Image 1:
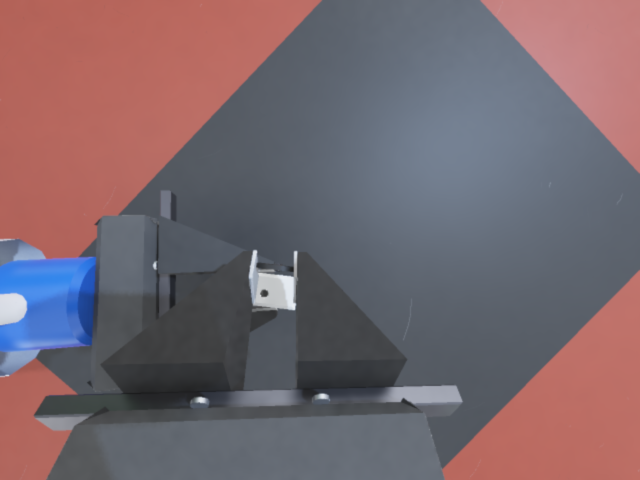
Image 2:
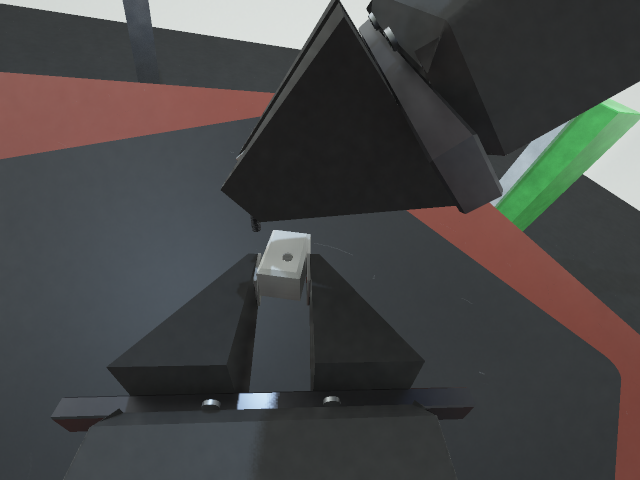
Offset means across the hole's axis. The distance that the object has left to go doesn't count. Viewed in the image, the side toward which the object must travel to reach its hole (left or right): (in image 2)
Right
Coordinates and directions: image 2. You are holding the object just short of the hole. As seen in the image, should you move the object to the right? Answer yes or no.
Yes
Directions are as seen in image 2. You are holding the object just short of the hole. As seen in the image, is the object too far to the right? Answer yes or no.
No
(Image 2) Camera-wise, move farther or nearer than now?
Nearer
